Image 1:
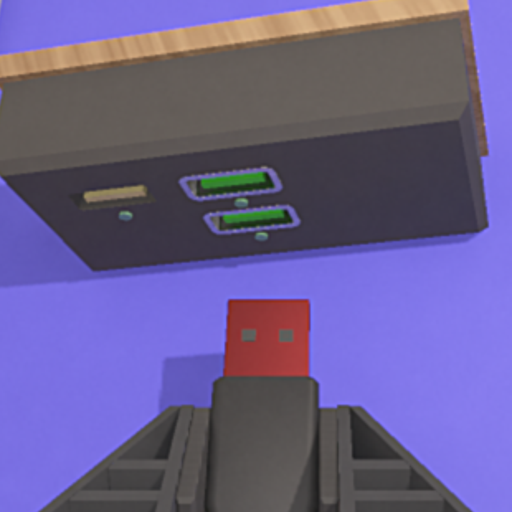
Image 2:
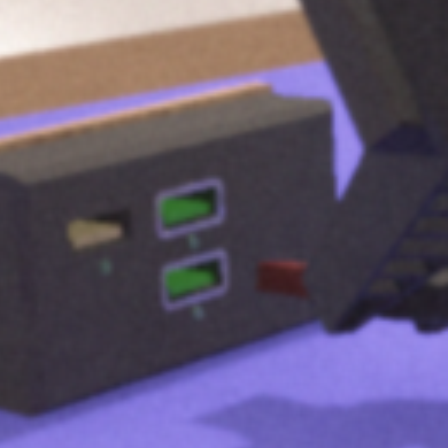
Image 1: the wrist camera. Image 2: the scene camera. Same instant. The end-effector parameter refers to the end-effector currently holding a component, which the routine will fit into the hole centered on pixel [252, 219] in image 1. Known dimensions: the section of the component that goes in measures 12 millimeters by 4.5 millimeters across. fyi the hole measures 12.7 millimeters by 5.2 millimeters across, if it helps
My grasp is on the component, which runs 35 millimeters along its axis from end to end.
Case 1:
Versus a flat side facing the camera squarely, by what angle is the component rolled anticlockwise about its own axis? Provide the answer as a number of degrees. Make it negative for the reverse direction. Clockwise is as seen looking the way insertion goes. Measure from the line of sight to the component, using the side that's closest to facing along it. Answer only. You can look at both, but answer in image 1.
+3

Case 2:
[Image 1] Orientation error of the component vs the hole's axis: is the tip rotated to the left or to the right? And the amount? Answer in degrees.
0°

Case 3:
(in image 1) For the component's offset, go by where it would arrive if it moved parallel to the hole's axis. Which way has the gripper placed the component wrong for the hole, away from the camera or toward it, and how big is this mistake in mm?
Toward the camera, 2.5 mm.

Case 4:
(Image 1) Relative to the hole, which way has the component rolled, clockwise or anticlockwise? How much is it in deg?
clockwise, 13°

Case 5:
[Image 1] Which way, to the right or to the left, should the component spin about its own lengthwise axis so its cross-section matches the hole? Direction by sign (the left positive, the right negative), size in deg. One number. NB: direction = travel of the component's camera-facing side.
+13

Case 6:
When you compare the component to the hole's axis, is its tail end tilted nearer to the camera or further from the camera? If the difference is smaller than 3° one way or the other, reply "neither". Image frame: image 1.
neither

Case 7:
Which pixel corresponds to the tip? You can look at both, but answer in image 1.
[269, 304]

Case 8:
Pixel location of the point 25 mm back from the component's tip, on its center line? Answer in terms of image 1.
[263, 481]

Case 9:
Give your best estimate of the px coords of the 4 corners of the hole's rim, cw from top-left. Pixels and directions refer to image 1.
[208, 216], [287, 207], [295, 223], [218, 231]

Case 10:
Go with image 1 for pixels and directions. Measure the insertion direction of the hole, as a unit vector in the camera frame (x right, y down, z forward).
[0.00, -0.82, 0.57]

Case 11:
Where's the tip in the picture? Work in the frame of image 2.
[281, 277]

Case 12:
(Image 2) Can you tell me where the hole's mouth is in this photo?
[194, 279]

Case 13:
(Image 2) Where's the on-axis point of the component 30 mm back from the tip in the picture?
[436, 298]

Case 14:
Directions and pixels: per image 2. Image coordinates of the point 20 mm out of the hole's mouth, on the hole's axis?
[289, 295]

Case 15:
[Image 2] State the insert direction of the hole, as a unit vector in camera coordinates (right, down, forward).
[-0.72, -0.18, 0.67]

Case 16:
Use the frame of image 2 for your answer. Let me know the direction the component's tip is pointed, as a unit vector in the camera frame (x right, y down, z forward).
[-0.72, -0.16, 0.68]

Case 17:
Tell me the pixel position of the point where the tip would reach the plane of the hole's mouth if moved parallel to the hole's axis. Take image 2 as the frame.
[210, 265]

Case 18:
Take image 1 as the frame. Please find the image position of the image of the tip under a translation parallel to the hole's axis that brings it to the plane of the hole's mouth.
[272, 213]

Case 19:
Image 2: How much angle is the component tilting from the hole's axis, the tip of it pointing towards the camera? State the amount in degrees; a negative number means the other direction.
0
